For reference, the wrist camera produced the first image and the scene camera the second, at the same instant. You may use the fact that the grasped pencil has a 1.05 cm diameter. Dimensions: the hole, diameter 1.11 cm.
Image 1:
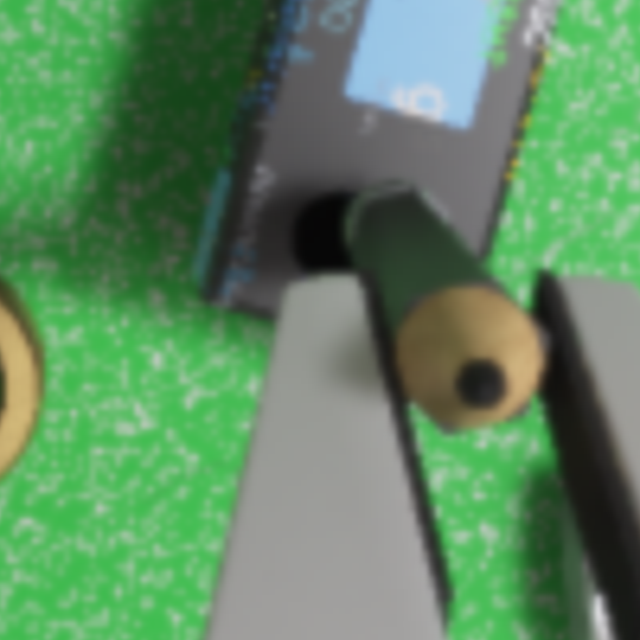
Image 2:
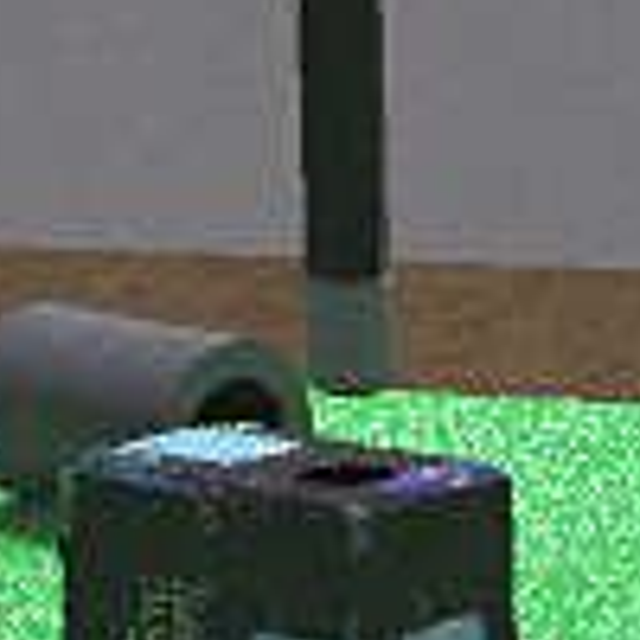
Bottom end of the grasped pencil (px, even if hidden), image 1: x=395, y=228
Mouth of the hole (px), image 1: x=341, y=240
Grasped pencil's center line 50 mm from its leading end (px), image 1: x=417, y=268
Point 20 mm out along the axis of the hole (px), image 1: x=360, y=249
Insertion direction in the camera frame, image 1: [0.10, 0.02, 0.99]
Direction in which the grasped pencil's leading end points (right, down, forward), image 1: [0.18, -0.01, 0.98]
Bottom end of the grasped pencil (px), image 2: x=351, y=387
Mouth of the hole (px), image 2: x=348, y=475
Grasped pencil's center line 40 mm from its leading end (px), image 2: x=340, y=44
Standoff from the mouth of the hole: 9 mm
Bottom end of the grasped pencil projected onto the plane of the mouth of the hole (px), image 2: x=353, y=465
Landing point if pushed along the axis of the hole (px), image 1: x=385, y=225
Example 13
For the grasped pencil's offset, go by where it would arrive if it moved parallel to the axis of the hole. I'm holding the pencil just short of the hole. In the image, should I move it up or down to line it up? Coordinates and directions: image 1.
down
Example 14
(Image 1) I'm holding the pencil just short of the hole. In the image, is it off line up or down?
up
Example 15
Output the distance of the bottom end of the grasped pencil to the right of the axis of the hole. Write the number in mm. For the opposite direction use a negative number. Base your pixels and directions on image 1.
5
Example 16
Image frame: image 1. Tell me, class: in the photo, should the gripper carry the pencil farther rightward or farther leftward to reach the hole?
It should carry it farther leftward.
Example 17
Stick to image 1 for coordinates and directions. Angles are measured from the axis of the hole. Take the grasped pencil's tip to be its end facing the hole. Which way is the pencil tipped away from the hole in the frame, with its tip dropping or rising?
rising
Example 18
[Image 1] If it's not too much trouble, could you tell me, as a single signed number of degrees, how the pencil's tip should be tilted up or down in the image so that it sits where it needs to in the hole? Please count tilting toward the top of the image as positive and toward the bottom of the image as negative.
-2°
